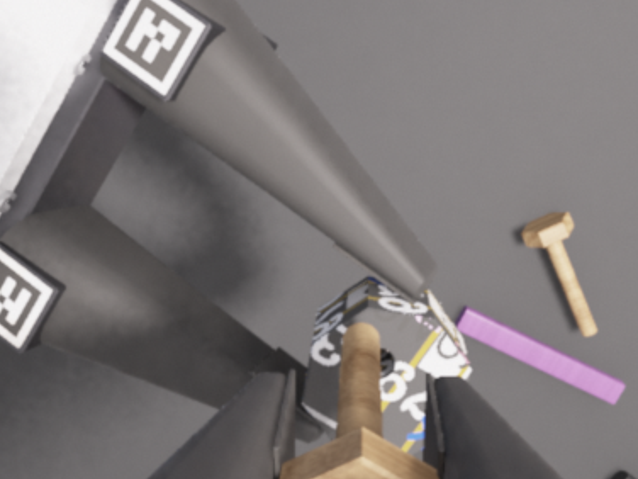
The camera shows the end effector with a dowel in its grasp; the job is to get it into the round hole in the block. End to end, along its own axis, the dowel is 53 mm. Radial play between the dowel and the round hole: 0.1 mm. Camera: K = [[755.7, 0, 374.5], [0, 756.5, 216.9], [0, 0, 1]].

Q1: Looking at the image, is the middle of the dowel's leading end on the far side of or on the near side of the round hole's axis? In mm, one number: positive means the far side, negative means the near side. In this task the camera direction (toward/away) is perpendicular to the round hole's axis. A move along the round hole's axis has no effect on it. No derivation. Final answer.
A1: -8.5
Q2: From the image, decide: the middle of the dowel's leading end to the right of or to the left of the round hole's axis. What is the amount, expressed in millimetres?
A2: 3.1 mm left
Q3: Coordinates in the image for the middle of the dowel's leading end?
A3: (361, 339)
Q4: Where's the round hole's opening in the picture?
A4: (378, 363)
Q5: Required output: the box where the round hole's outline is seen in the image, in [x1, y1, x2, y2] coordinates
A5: [360, 347, 395, 379]
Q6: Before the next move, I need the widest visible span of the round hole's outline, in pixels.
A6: 35
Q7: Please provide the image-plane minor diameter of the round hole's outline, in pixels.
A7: 32
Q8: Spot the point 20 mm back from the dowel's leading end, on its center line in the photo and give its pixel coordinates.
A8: (360, 395)
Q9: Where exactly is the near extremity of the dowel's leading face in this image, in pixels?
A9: (360, 322)
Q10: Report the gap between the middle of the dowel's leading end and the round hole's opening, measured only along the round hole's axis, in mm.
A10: 7.6
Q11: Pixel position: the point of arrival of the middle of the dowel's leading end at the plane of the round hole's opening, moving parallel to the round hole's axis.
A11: (361, 323)
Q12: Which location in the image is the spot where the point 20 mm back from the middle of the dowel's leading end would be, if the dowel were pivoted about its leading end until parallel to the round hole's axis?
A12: (360, 395)
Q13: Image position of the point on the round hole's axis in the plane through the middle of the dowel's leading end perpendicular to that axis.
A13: (378, 382)
